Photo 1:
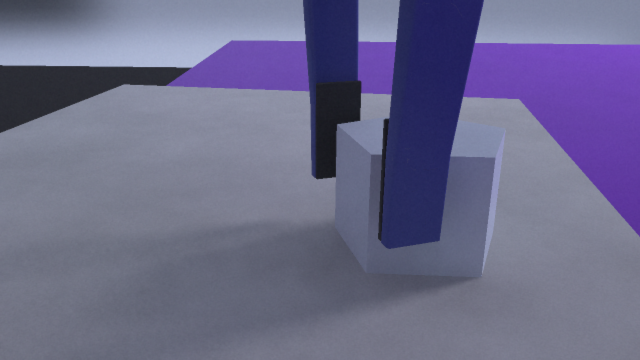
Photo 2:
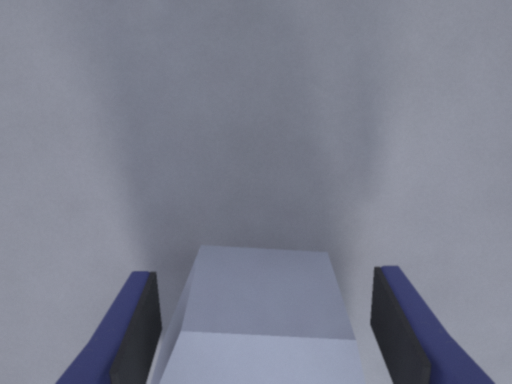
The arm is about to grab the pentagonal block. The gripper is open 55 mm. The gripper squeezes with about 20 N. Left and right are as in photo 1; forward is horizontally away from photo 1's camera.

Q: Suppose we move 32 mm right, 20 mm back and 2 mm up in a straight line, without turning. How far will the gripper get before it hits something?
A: About 7 mm
